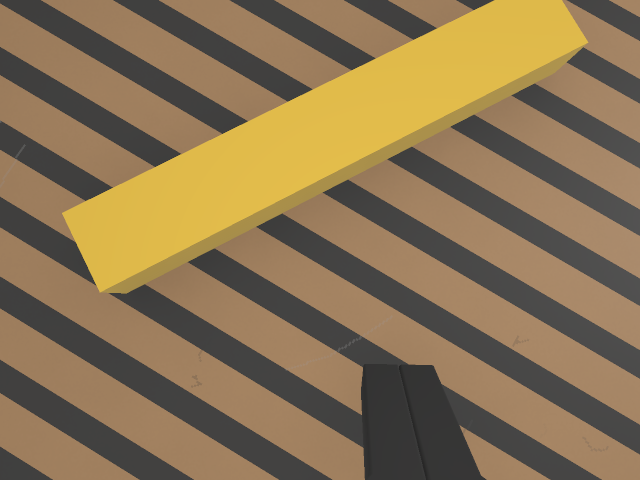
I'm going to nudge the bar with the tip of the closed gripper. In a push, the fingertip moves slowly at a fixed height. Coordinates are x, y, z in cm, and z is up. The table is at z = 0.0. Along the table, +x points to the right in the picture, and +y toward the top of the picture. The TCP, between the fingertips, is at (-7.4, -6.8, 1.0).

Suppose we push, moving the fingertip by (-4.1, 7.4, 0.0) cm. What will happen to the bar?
It slides, and turns clockwise by about 25° (seen from above).
